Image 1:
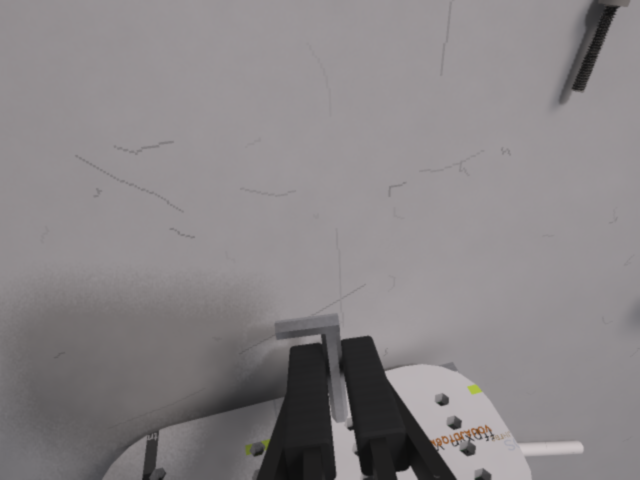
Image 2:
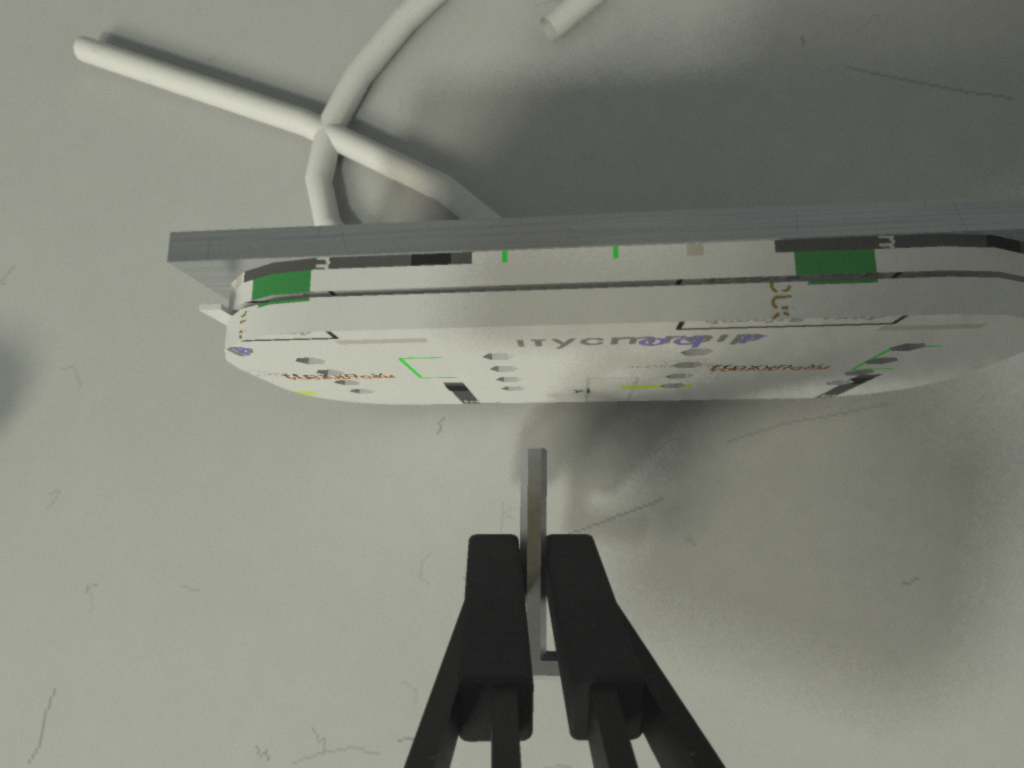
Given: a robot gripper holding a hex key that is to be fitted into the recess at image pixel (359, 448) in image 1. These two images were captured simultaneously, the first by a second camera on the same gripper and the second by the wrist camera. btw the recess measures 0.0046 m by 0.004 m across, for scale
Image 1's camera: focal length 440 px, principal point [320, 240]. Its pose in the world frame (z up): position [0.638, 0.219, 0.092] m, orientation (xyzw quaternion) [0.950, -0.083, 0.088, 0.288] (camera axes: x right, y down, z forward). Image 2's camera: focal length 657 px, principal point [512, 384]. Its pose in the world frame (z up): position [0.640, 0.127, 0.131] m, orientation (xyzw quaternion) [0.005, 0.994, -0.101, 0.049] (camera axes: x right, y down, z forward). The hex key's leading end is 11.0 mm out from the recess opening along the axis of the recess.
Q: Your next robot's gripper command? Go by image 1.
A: Roll the hex key 8° counterclockwise, as seen from its back end. Move the hex key 4.2 mm right and 2.9 mm to the near side. Then guide it straight in.
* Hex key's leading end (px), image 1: [340, 416]
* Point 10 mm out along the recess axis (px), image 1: [357, 427]
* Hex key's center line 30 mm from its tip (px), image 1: [330, 335]
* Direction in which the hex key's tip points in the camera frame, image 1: [0.10, 0.83, 0.55]
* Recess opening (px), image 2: [509, 379]
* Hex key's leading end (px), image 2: [533, 448]
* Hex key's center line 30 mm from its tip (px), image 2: [532, 639]
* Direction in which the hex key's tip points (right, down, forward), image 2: [0.01, -0.98, 0.19]
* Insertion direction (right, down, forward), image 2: [0.00, -0.98, 0.20]
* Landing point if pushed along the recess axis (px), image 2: [533, 383]
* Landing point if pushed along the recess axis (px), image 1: [343, 440]
